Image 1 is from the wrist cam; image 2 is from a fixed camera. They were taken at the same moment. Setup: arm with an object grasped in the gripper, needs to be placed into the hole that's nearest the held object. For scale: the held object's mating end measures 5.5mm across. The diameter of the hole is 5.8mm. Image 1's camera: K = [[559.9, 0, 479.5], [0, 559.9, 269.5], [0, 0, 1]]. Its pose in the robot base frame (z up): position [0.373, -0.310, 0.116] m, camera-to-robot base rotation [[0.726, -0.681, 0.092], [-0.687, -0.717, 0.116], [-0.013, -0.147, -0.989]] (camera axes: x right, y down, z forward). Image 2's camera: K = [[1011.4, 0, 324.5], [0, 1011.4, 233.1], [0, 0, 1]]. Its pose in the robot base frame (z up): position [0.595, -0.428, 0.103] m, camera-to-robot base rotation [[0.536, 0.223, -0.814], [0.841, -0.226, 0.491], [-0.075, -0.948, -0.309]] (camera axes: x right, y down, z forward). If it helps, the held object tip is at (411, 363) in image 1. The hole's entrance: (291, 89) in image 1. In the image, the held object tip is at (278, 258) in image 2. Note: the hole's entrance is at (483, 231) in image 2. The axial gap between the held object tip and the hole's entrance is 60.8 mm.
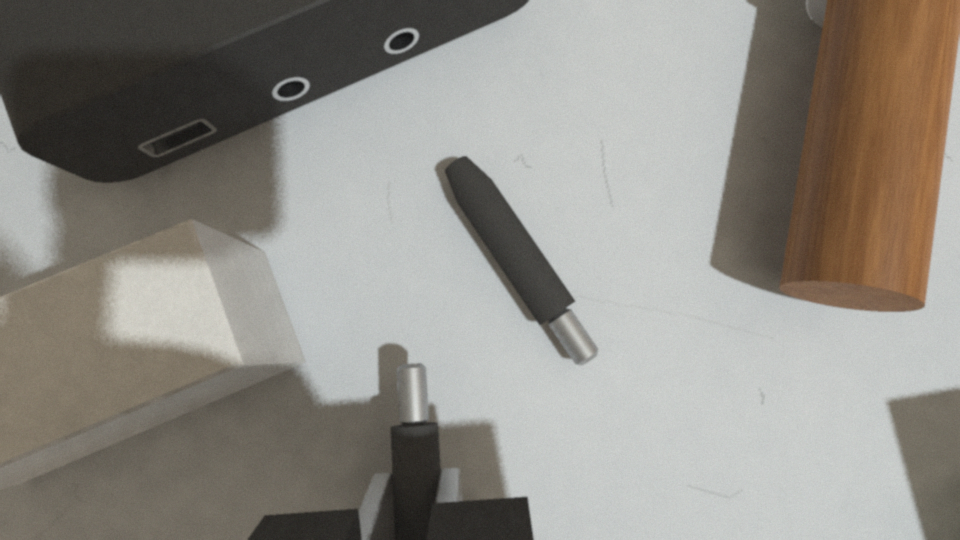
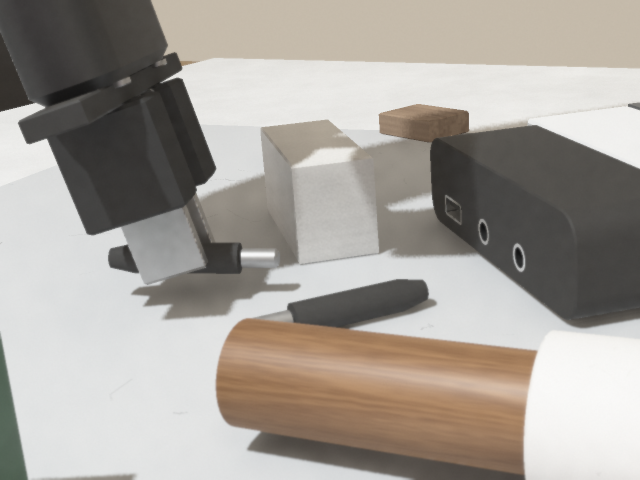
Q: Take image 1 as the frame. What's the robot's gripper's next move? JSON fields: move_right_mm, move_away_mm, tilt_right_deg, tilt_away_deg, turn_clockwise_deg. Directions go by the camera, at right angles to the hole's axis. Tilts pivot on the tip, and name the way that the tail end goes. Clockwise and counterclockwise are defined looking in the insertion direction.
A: {"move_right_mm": 0.1, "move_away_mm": 1.4, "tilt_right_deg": 21, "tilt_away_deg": -1, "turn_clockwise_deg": 0}
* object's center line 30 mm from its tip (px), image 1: (420, 536)
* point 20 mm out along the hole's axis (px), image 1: (328, 174)
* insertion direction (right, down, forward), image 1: [-0.42, -0.90, 0.14]
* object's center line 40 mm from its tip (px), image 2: (139, 258)
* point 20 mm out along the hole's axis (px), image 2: (418, 241)
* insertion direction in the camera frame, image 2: [0.97, -0.14, 0.21]
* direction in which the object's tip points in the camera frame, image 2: [0.99, 0.00, -0.12]
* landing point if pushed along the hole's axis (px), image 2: (483, 227)
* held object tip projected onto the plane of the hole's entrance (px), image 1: (289, 85)
